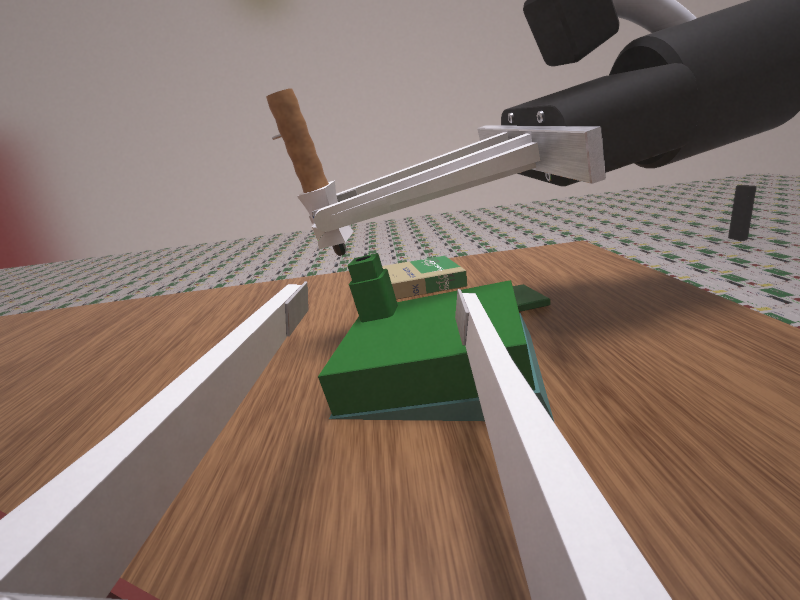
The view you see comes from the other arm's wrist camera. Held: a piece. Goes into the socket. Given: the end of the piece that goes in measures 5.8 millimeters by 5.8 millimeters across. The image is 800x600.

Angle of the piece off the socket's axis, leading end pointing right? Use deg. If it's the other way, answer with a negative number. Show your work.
Leading end at (342, 254)
50 mm back along its center line: (304, 156)
If it were straight, that would be at (310, 154)
The difference has a component of 5.9 px left
At about 2.15 px/mm, that's 5.9 / 2.15 = 2.7 mm
Its tail end leans asin(2.7 / 50) = 3° that way, so its leading end points right
Answer: 3
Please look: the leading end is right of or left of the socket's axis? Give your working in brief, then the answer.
Leading end at (342, 254), socket at (362, 258)
Gap along the axis ≈ 1.0 mm
Pushed straight in, it lands at (342, 256)
Its miss has a component of 18.6 px left
Scale that way ≈ 2.06 px/mm
Offset = 18.6 / 2.06 = 9.0 mm
Answer: Left
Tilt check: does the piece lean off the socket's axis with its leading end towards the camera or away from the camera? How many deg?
6° away
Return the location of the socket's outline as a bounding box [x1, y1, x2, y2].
[355, 256, 370, 261]
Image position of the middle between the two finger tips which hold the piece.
(317, 216)
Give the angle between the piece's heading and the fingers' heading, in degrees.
90
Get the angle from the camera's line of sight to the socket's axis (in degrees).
79
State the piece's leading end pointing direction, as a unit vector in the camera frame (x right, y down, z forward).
[0.29, 0.87, 0.41]
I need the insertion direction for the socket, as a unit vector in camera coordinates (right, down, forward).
[0.26, 0.92, 0.30]
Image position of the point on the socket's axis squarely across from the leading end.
(362, 256)
